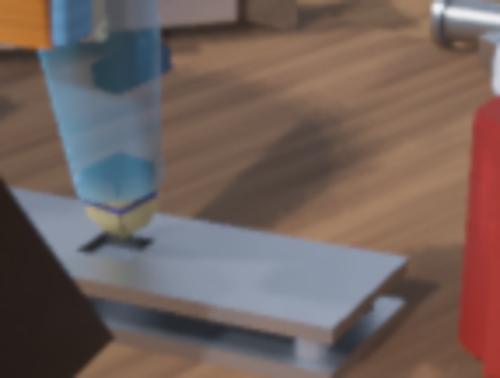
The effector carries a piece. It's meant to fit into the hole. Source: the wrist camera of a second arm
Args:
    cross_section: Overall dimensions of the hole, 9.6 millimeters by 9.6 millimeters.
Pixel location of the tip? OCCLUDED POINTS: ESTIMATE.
(125, 227)
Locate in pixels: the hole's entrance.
(116, 245)
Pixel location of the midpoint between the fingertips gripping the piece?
(93, 10)
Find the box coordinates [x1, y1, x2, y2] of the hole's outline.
[74, 230, 157, 261]
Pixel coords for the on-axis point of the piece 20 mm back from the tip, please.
(108, 105)
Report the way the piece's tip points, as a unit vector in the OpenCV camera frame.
[0.13, 0.81, 0.57]
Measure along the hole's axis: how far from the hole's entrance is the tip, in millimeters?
2.4 mm
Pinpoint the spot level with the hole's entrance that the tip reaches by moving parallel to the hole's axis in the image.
(126, 241)
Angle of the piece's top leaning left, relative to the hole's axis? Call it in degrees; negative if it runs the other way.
6
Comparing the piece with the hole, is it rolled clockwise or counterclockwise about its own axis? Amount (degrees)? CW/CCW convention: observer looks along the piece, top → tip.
Hard to tell from this view: somewhere between 33° clockwise and 2° clockwise. A closer look or another angle would help.
